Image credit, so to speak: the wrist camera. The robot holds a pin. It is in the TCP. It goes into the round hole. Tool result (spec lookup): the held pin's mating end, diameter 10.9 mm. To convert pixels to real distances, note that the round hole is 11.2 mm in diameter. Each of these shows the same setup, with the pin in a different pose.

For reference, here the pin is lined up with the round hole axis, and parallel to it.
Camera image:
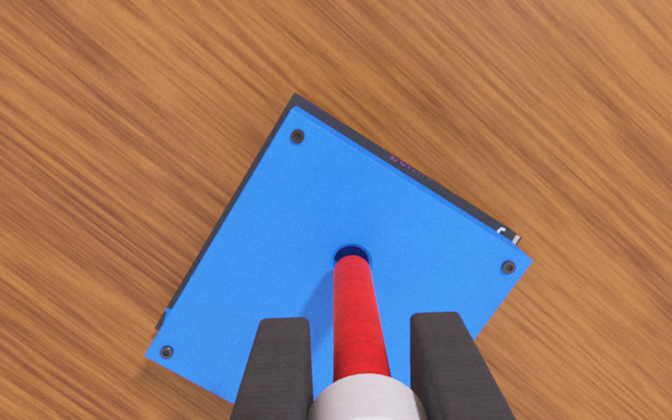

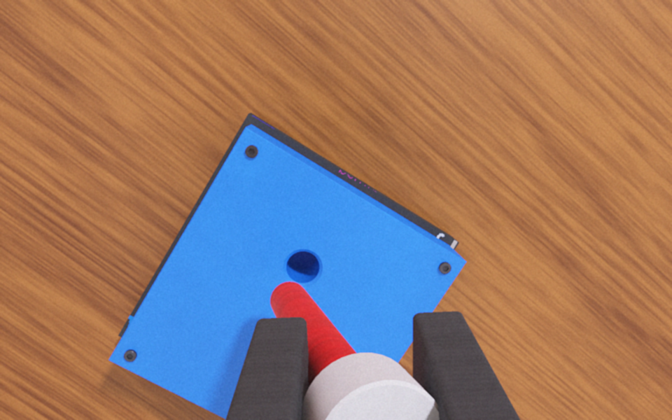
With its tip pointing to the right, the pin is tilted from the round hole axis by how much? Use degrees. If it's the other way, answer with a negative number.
-10.2

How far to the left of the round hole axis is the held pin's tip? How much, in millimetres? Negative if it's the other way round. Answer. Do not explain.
+4.2

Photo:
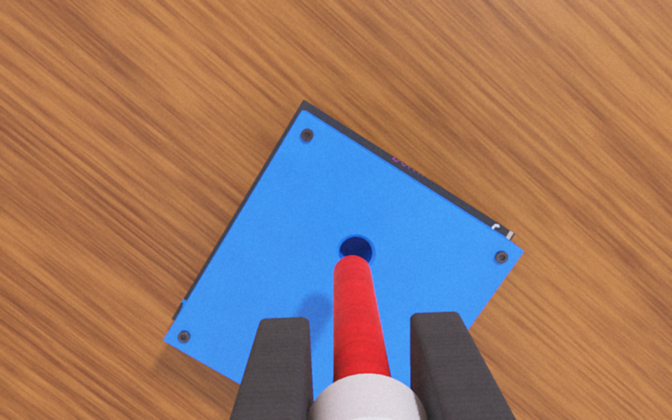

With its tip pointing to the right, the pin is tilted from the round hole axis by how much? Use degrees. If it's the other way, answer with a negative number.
-0.4

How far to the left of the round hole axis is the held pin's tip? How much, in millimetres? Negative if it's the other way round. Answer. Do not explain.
+1.7

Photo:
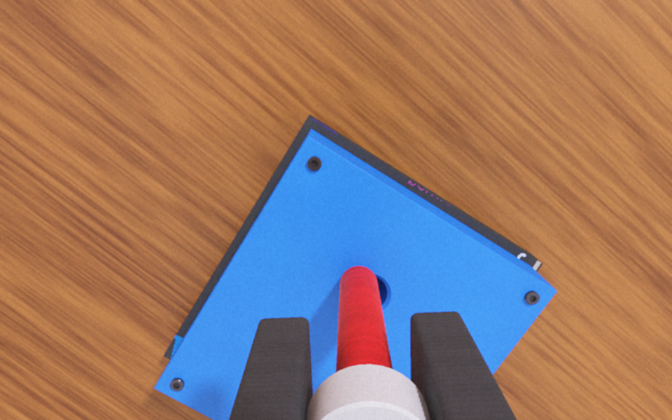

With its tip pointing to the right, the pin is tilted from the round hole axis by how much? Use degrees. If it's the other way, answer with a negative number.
+0.9

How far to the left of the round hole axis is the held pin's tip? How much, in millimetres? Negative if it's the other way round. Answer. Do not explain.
+2.5

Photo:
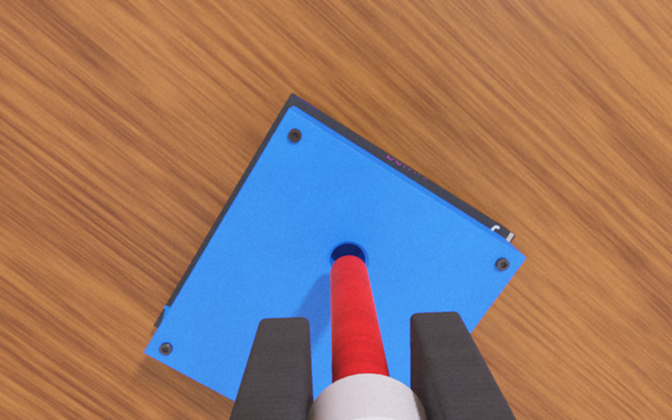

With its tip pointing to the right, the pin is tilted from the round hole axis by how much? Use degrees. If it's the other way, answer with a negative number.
-0.4

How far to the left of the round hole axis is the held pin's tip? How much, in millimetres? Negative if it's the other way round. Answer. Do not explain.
0.0

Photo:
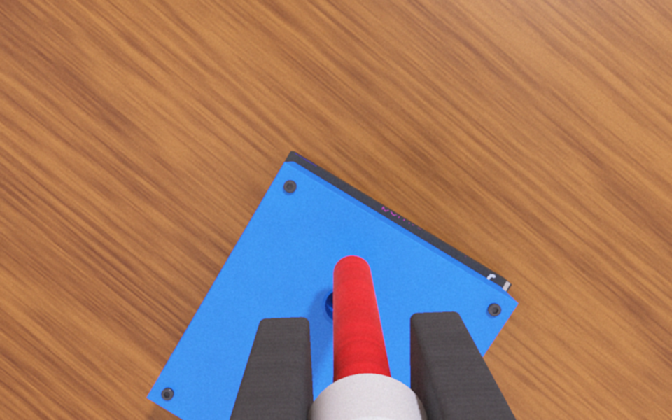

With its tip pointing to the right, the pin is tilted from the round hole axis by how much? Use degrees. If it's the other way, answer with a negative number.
-3.3

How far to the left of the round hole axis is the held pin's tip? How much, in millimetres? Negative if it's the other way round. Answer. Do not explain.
-3.5
